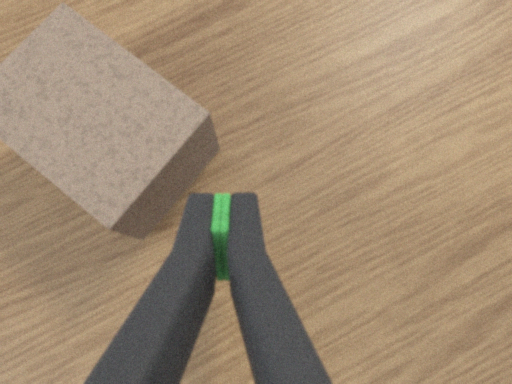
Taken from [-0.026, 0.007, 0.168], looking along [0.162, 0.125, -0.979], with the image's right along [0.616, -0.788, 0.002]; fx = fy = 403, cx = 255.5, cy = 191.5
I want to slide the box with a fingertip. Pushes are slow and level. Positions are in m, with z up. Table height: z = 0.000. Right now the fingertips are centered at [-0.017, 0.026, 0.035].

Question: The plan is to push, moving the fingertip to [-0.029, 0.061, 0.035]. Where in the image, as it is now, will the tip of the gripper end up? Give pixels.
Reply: [122, 183]

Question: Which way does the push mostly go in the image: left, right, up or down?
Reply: left

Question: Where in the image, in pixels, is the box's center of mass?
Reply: [105, 129]

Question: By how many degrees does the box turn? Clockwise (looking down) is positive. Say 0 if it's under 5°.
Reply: 17

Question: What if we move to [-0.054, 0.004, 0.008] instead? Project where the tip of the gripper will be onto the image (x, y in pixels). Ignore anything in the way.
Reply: [214, 339]

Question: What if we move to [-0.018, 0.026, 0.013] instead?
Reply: [227, 229]

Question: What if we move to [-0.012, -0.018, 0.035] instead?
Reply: [341, 290]

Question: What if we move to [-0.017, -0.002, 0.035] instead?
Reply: [292, 272]
